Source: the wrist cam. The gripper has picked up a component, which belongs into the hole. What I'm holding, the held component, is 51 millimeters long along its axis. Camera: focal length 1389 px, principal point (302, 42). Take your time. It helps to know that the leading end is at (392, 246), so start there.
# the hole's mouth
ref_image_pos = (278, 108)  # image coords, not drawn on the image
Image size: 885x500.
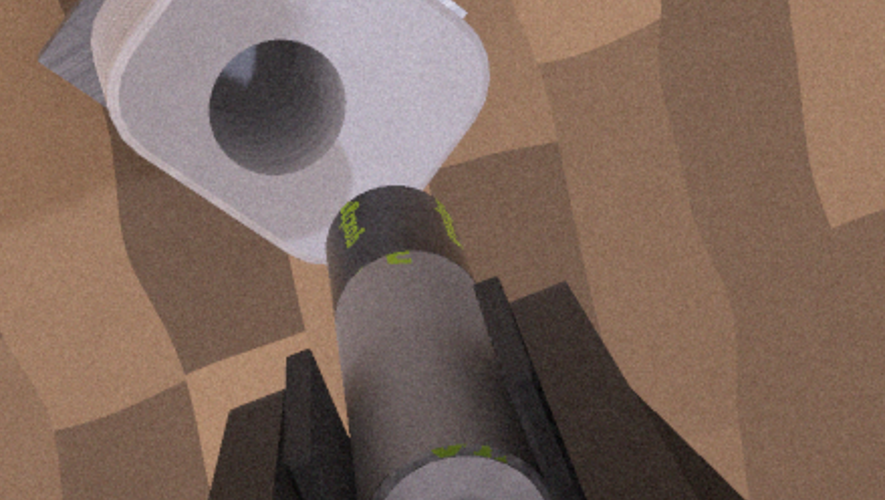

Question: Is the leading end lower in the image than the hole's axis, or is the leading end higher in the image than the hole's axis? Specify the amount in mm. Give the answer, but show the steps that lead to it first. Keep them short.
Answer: Leading end at (392, 246), hole at (278, 108)
Gap along the axis ≈ 25.1 mm
Pushed straight in, it lands at (337, 177)
Its miss has a component of 72.6 px toward the bottom of the picture
Scale that way ≈ 7.85 px/mm
Offset = 72.6 / 7.85 = 9.2 mm
=> 9.2 mm lower
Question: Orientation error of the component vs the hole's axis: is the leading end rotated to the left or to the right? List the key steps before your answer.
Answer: Leading end at (392, 246)
30 mm back along its center line: (427, 391)
If it were straight, that would be at (486, 365)
The difference has a component of 56.6 px to the left
At about 11.15 px/mm, that's 56.6 / 11.15 = 5.1 mm
Its tail end leans asin(5.1 / 30) = 10° that way, so its leading end points to the right
=> Right
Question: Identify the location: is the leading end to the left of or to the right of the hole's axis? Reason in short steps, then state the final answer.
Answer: Leading end at (392, 246), hole at (278, 108)
Gap along the axis ≈ 25.1 mm
Pushed straight in, it lands at (337, 177)
Its miss has a component of 59.6 px to the right
Scale that way ≈ 7.97 px/mm
Offset = 59.6 / 7.97 = 7.5 mm
=> Right
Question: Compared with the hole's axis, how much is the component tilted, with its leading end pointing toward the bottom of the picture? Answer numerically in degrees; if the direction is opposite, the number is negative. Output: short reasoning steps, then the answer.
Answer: Leading end at (392, 246)
30 mm back along its center line: (427, 391)
If it were straight, that would be at (486, 365)
The difference has a component of 23.5 px toward the bottom of the picture
At about 10.8 px/mm, that's 23.5 / 10.8 = 2.2 mm
Its tail end leans asin(2.2 / 30) = 4° that way, so its leading end points toward the top of the picture
=> -4
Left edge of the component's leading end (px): (325, 246)
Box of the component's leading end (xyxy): [325, 183, 458, 306]
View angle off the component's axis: 25°
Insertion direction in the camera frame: [-0.21, -0.20, 0.96]
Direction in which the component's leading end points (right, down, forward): [-0.04, -0.28, 0.96]
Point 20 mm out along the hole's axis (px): (313, 153)
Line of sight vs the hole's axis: 18°
